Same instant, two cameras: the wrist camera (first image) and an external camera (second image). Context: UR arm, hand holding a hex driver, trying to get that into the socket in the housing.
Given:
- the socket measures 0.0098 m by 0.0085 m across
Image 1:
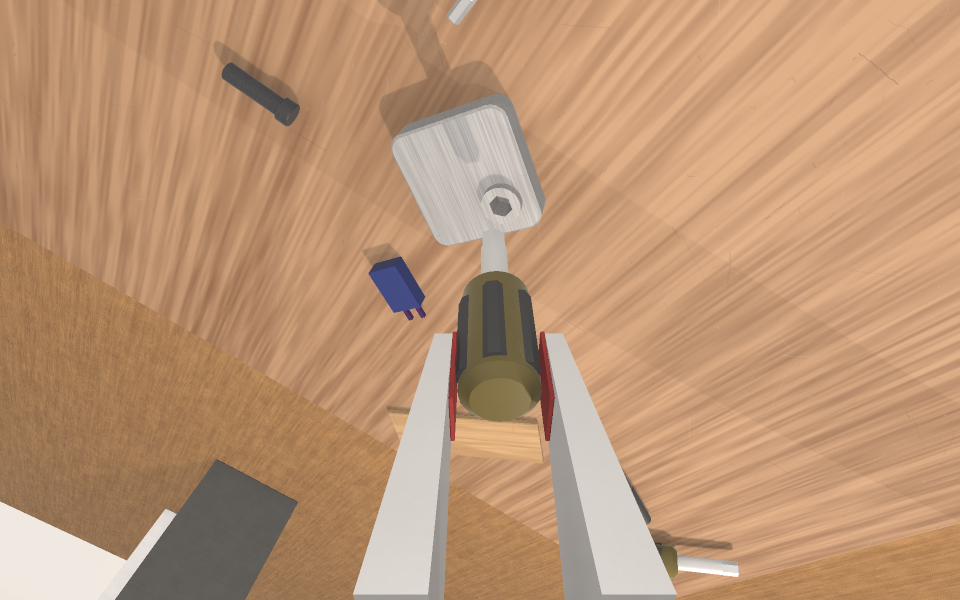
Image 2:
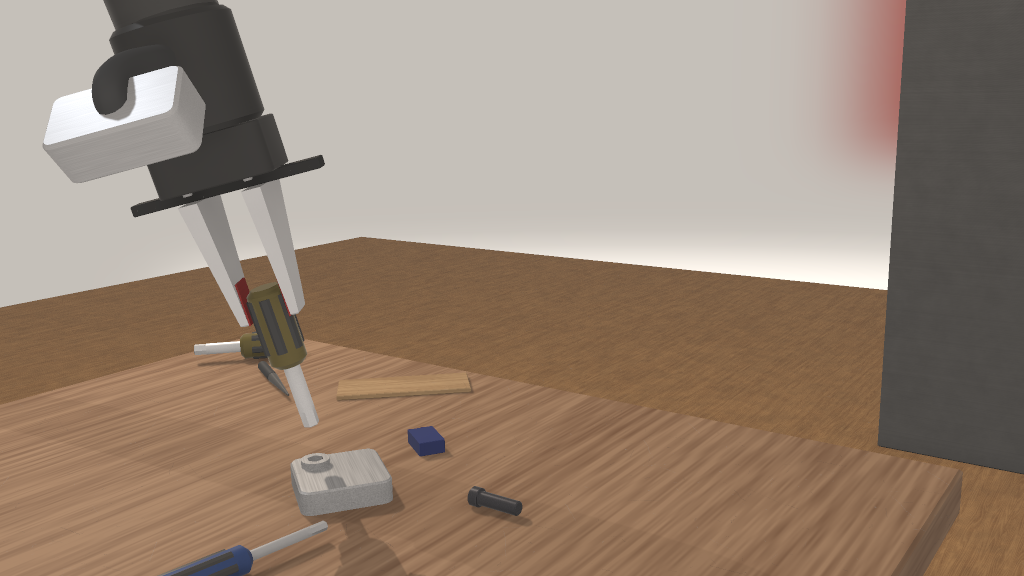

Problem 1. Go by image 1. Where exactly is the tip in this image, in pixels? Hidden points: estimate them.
(493,237)
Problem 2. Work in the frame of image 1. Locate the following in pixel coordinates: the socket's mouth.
(500,206)
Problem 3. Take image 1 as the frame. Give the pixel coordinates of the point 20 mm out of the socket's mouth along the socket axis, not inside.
(490,231)
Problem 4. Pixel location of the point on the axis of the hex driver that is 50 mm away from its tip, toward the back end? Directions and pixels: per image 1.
(496,314)
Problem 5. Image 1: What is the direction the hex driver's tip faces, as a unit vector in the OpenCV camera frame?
[0.00, -0.59, 0.81]
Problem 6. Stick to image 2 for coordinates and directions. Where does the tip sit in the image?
(312,424)
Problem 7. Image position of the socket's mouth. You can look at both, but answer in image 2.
(315,458)
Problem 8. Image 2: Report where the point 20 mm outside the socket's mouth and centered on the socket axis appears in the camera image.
(313,426)
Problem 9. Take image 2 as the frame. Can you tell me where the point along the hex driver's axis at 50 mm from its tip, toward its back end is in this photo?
(284,346)
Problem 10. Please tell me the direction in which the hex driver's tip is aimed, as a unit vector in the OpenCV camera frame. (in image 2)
[0.26, 0.93, 0.27]
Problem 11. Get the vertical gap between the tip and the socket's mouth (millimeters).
20.1 mm
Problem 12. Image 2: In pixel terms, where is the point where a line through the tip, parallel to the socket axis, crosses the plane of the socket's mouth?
(314,456)
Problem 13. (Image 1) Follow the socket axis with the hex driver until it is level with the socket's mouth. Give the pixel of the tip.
(503,212)
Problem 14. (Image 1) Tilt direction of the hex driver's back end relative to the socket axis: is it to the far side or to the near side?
Near side
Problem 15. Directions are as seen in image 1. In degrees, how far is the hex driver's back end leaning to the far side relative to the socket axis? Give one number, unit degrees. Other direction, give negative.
-8
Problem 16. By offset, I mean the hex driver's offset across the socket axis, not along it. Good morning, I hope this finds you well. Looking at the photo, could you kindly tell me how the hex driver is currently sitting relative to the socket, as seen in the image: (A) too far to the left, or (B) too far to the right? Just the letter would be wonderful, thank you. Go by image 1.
B
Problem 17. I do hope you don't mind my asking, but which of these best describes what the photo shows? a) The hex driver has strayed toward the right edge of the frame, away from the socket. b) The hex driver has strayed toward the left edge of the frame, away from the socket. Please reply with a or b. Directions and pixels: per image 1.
a
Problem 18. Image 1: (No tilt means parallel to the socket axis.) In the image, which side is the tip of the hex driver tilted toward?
Left
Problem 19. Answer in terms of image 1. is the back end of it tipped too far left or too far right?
right
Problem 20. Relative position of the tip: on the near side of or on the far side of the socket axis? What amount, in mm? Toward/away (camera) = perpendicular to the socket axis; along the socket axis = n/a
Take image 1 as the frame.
Far side, 2.0 mm
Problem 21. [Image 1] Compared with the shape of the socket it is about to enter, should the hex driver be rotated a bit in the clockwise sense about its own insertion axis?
No
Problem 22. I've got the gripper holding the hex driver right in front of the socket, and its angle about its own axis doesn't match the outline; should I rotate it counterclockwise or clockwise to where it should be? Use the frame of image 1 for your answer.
Rotate it 22° counterclockwise.
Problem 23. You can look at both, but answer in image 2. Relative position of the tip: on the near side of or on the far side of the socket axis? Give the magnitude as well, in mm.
Far side, 2.7 mm
